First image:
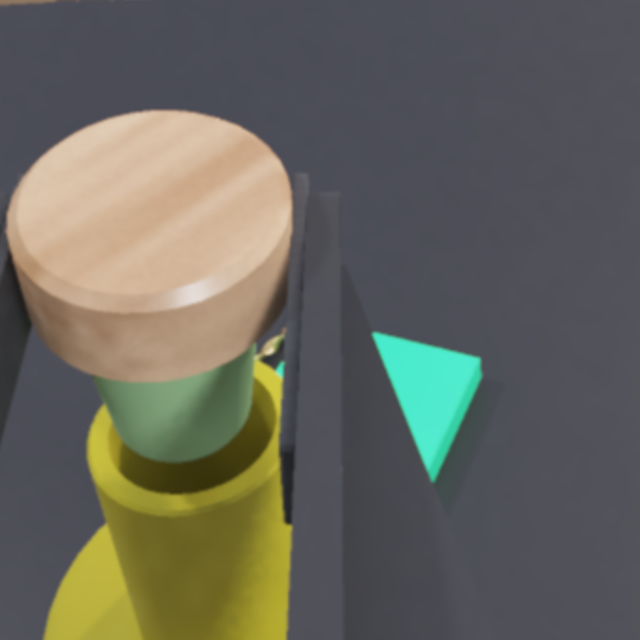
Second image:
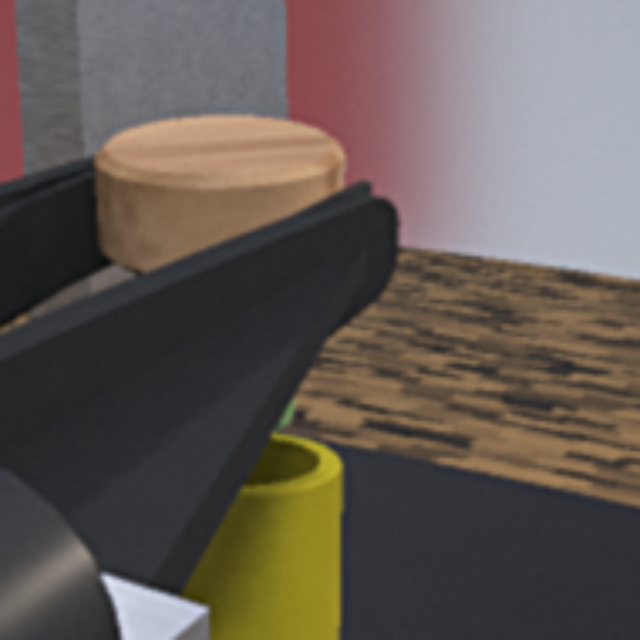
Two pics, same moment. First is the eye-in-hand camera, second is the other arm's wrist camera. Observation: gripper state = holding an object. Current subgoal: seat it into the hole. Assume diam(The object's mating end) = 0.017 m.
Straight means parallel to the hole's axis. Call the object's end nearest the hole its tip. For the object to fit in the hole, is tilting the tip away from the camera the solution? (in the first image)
No
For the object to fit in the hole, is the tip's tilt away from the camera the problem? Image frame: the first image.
Yes
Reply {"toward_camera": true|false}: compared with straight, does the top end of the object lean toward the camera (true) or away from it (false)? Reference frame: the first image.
{"toward_camera": true}
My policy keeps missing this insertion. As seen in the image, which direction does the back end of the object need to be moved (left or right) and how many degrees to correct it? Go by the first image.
Left, 3 degrees
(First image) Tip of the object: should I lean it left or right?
Right.
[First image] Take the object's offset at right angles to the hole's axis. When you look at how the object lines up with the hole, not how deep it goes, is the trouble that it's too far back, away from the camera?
No
